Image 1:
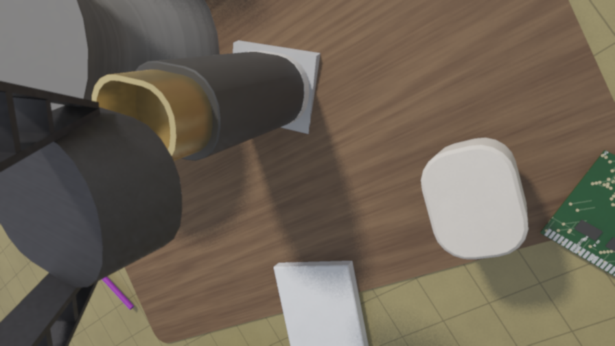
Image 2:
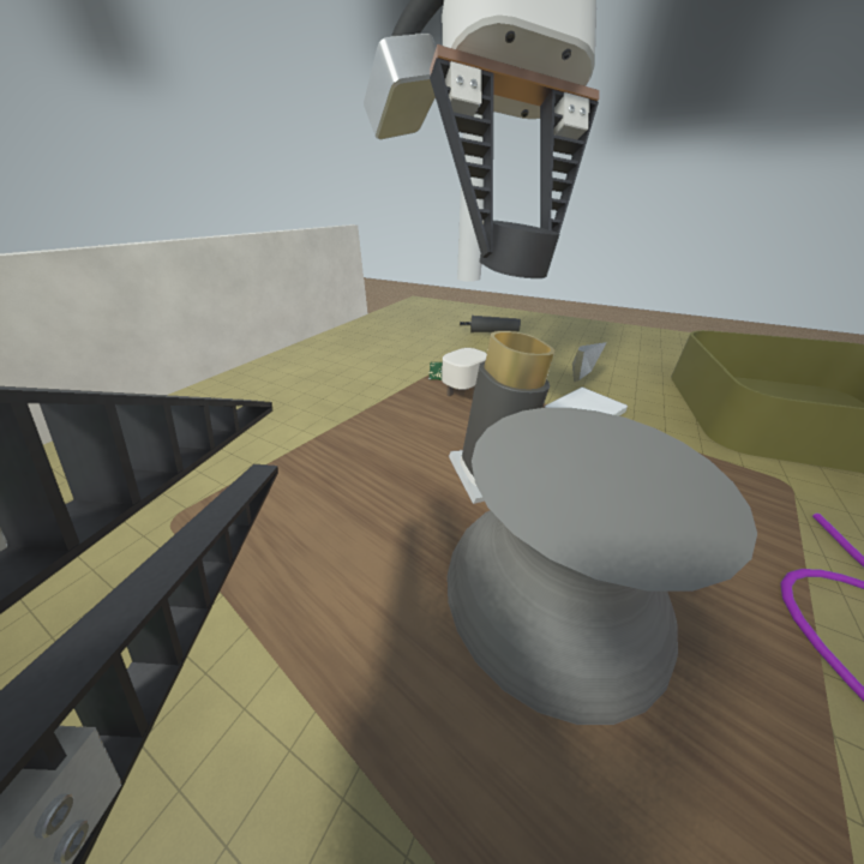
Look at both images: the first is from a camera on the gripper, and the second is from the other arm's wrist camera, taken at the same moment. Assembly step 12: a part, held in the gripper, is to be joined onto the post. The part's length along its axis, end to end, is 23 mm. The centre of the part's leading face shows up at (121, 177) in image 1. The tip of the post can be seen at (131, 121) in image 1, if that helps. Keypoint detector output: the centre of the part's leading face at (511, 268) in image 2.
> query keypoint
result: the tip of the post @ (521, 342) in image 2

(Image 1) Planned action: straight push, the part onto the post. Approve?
No. Tilt the part's back end 4° to the near side, pivoting on its leading end. Move the part 16.0 mm toward the top of the picture and 30.8 mm to the far side. Then push it straight on.
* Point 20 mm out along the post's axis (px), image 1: (85, 132)
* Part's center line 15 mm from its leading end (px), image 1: (69, 194)
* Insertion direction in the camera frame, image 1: [0.45, -0.29, 0.84]
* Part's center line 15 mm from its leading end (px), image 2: (518, 242)
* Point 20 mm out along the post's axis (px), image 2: (530, 308)
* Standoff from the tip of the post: 35.9 mm
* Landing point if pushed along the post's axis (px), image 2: (499, 325)
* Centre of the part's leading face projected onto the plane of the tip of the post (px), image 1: (204, 146)
